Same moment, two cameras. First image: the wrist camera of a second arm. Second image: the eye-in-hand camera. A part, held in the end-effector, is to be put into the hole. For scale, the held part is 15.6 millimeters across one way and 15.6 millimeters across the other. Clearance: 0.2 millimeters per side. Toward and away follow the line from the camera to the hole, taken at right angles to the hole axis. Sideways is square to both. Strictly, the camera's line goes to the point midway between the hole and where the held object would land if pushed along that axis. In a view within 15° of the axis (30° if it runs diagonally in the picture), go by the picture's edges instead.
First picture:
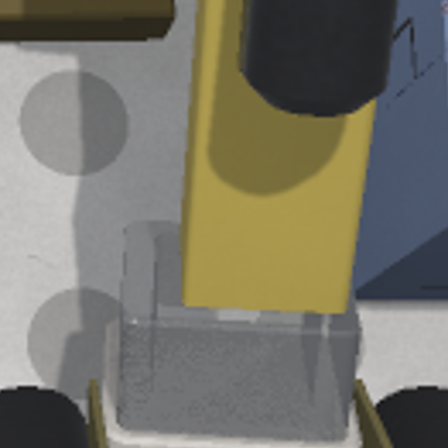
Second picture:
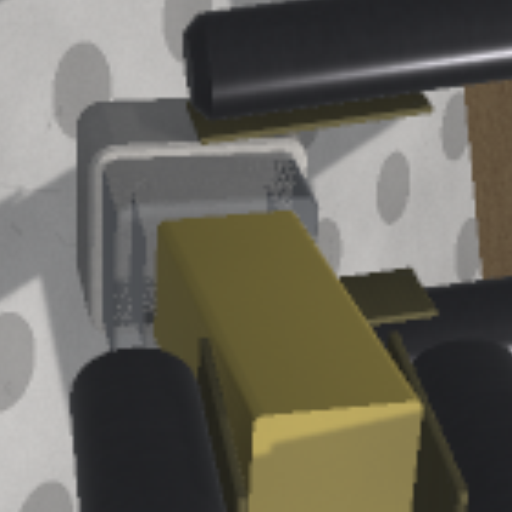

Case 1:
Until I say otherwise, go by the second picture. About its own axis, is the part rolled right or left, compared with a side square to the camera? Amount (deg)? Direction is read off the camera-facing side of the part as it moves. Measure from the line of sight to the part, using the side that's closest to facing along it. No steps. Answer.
Right, 26.7 deg

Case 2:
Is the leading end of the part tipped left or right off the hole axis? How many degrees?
Left, 3.5 deg

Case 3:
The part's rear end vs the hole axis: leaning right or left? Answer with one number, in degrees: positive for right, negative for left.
+3.5

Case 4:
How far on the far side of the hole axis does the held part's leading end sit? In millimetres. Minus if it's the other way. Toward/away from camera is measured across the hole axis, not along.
-2

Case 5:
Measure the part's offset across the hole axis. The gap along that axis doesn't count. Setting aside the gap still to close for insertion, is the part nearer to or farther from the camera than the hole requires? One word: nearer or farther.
nearer

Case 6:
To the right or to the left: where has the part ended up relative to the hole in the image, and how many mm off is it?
To the right, 1 mm

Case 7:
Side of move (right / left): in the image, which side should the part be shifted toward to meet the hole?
Left

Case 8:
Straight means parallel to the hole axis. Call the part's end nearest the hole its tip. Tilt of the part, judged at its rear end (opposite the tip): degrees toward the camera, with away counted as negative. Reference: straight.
-1.6°

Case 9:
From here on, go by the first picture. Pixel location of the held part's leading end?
(259, 267)

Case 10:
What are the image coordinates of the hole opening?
(236, 271)

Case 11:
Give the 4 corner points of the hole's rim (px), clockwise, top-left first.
(156, 232), (310, 239), (325, 314), (157, 306)

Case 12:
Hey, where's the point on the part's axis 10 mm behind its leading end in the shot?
(269, 177)

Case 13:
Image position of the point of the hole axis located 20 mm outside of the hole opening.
(255, 82)

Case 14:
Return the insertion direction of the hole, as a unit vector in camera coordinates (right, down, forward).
[0.00, 0.88, 0.48]

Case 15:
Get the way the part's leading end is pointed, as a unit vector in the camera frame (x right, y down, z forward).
[0.01, 0.84, 0.54]

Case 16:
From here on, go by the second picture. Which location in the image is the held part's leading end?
(224, 277)

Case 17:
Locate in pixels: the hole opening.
(215, 290)

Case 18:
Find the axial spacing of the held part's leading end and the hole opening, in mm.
1 mm

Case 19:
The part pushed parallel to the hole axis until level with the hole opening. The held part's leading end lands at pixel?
(222, 273)

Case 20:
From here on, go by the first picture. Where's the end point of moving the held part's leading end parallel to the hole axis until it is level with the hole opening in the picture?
(258, 276)
